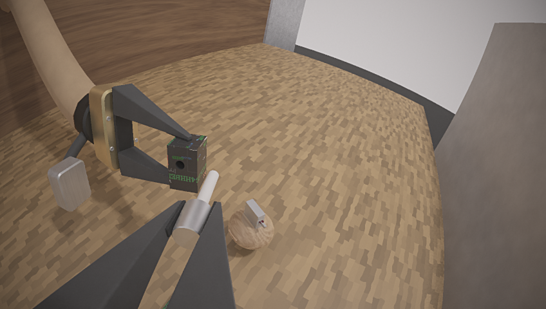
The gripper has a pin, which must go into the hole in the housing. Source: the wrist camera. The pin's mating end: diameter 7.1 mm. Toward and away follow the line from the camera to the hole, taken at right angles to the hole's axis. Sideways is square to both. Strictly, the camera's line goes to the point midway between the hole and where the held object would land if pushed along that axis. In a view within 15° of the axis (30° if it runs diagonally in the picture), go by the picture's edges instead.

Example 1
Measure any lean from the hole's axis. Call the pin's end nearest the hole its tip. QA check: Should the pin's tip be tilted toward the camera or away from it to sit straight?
The tip should be tilted 2° away from the camera.

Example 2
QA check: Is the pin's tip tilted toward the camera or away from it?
The tip is tilted 2° toward the camera.

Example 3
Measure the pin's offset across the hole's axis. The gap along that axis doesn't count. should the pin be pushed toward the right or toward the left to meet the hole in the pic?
toward the left

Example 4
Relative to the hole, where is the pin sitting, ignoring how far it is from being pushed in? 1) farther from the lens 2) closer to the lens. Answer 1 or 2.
2

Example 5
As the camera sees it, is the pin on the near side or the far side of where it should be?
the near side

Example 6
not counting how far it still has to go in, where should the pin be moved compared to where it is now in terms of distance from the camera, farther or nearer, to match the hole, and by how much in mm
farther, 19.2 mm
